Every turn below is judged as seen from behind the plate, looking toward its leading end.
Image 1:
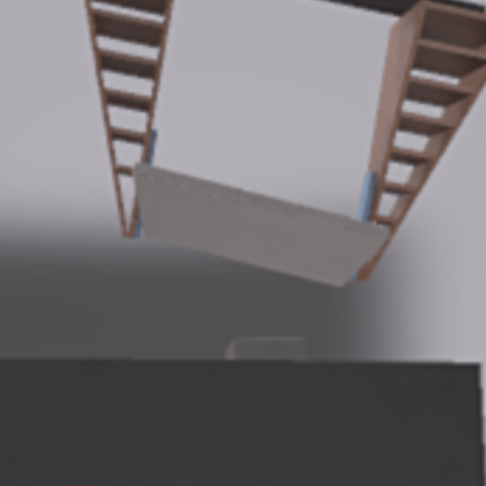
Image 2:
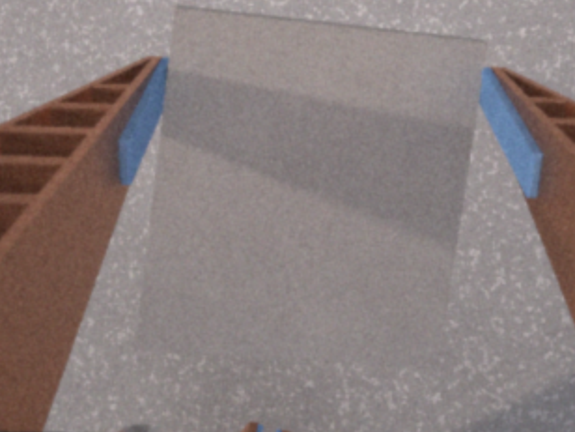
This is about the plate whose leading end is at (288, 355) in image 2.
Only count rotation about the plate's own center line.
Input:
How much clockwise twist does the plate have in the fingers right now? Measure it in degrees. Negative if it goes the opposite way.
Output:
-5
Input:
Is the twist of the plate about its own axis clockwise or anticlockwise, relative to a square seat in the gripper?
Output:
anticlockwise
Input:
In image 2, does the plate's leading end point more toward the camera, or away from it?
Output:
away
